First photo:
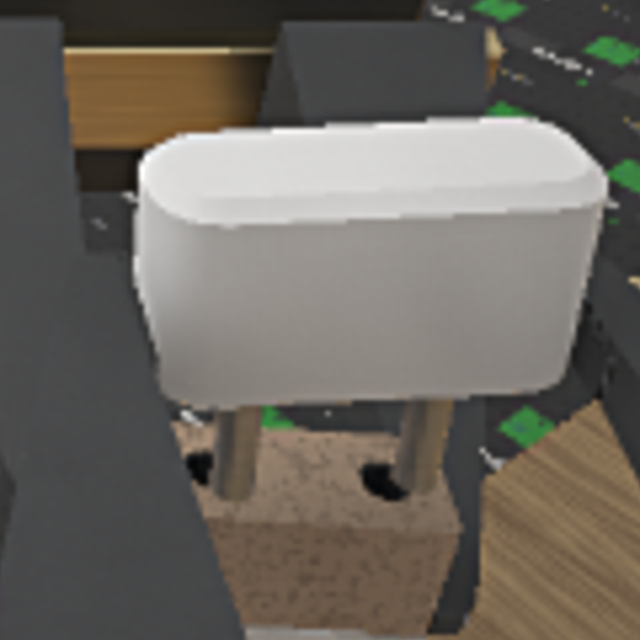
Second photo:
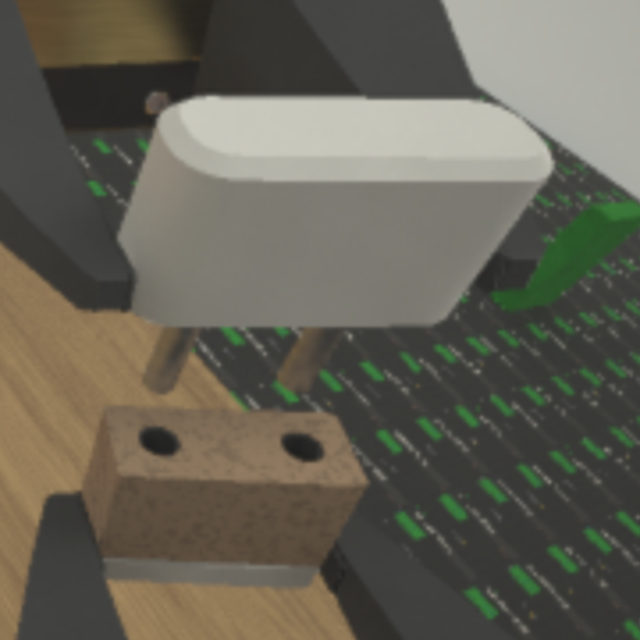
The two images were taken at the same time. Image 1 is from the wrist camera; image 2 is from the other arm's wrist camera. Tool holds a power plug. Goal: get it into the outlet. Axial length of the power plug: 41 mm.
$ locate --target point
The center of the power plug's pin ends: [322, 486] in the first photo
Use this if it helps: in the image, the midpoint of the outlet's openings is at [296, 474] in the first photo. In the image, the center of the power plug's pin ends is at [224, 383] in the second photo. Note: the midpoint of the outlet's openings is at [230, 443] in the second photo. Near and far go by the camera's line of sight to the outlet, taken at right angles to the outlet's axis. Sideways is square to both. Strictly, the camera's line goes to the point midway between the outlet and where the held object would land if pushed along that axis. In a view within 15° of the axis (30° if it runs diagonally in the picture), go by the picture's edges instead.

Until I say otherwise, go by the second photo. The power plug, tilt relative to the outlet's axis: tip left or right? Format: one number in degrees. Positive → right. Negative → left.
-5
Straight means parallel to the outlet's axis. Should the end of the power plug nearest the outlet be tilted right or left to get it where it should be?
right
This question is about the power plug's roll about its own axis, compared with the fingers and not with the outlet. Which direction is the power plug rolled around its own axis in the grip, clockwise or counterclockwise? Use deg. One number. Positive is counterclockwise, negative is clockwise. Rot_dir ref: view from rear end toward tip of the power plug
0
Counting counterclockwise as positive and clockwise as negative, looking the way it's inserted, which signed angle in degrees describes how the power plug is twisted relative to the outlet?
6°
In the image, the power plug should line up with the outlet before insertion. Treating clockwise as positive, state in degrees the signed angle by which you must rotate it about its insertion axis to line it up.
+6°
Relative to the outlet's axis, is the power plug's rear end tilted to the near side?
Yes
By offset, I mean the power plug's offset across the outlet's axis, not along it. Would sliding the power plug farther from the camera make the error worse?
Yes
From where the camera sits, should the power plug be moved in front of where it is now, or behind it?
in front
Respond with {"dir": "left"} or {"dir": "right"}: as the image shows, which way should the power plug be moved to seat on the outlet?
{"dir": "right"}
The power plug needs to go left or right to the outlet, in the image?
Right
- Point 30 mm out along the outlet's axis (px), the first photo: [346, 271]
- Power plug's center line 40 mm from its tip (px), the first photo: [368, 167]
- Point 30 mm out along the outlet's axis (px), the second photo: [303, 266]
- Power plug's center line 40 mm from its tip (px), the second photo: [354, 136]
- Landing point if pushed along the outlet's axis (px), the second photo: [214, 411]
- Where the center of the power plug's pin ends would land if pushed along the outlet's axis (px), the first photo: [313, 520]
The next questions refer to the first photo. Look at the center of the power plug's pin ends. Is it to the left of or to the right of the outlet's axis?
Right
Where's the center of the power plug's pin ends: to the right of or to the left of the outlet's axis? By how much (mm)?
Right, 2.8 mm
